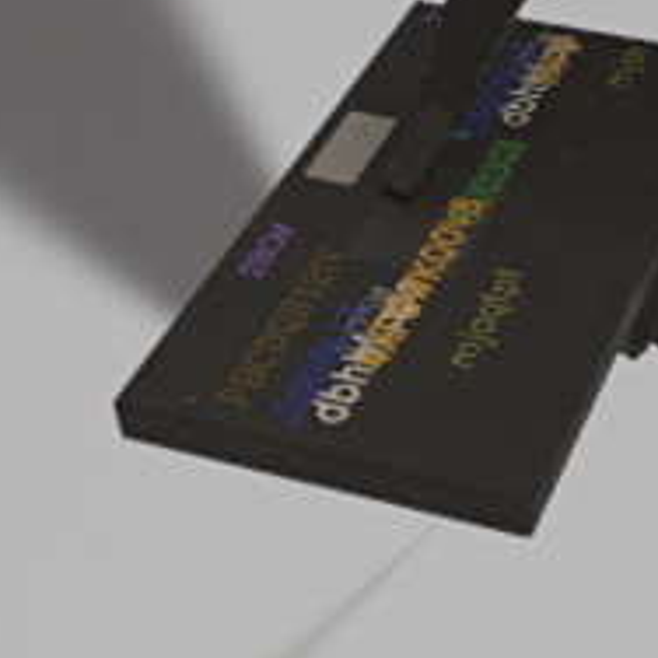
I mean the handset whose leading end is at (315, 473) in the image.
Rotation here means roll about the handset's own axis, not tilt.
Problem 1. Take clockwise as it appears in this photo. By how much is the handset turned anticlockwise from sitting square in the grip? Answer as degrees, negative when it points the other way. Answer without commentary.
+25

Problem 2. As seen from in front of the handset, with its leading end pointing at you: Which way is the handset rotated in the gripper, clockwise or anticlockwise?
anticlockwise

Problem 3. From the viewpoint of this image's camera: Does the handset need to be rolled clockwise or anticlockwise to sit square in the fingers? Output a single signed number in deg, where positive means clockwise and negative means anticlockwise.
+25

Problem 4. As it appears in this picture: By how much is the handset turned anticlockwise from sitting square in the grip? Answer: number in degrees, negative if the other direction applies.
+25
